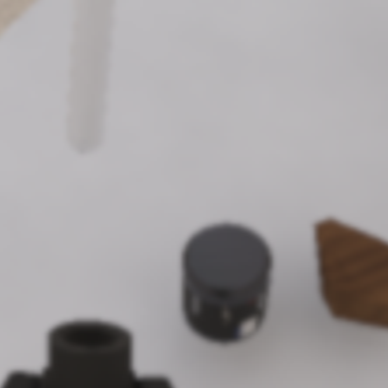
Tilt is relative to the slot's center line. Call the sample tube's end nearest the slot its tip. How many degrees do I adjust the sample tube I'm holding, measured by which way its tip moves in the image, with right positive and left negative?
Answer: 3°

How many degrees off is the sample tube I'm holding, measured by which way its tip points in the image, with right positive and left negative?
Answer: -3°

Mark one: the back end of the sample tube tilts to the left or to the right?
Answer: right

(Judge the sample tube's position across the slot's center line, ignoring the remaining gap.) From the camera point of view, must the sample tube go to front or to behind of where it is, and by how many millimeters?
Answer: To front, 56.5 mm

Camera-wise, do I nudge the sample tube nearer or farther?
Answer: nearer

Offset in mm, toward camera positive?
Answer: -56.5 mm

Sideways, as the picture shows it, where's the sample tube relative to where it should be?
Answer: Too far left

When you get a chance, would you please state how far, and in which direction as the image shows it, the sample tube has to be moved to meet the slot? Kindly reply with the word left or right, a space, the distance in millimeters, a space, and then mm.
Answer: right 2.4 mm

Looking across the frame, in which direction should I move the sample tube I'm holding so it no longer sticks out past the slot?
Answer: To the right.
